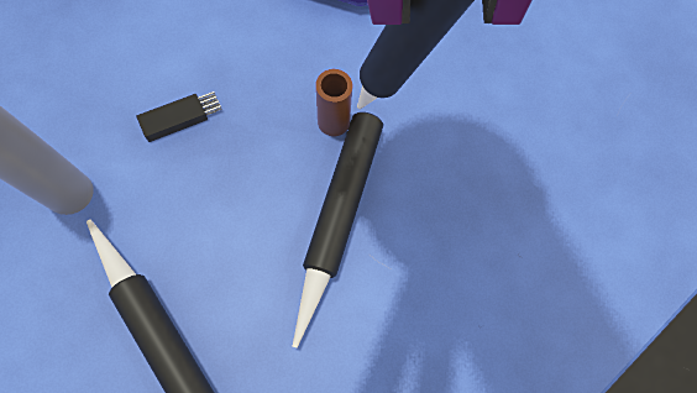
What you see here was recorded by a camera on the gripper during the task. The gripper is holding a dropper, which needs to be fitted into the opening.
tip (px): [359, 106]
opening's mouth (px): [334, 85]
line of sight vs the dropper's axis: 22.3 deg
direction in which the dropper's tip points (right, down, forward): [-0.27, 0.14, 0.95]
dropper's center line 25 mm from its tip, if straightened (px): [363, 73]
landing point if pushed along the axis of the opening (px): [358, 115]

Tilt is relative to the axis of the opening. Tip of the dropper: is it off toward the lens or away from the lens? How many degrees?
Away from the lens, 8.1°

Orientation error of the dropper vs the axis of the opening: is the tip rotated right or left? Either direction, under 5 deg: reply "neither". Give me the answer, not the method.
left

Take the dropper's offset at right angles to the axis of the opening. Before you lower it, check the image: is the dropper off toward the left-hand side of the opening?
No

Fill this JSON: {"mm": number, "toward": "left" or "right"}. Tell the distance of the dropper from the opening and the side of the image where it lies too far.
{"mm": 10.5, "toward": "right"}

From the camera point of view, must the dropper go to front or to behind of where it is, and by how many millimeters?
To behind, 12.5 mm
